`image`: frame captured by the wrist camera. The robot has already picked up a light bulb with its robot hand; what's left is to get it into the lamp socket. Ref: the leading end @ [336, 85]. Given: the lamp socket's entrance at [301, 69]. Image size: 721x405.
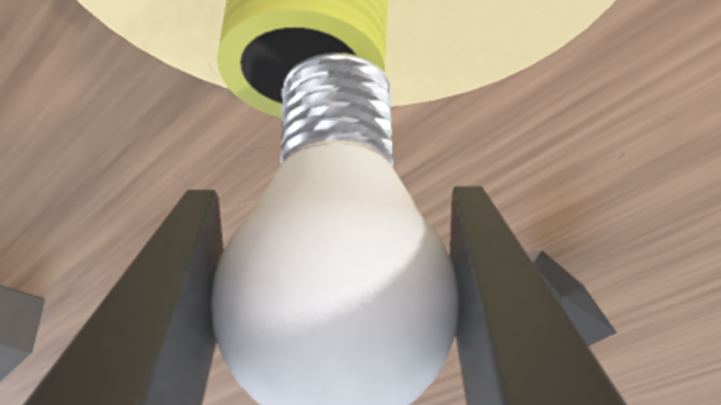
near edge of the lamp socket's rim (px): [303, 27]
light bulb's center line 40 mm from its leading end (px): [335, 384]
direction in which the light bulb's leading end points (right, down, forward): [-0.01, -0.86, 0.50]
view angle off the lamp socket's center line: 50°
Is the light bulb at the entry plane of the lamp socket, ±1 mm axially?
yes
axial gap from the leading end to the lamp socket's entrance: 0.5 mm
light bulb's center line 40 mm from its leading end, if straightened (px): [314, 381]
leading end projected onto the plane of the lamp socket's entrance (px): [337, 82]
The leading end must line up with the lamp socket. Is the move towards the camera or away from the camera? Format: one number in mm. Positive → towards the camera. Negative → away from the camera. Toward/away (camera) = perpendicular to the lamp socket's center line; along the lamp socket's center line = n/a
+1.9
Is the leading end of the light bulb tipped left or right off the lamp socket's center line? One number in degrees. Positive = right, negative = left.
-3
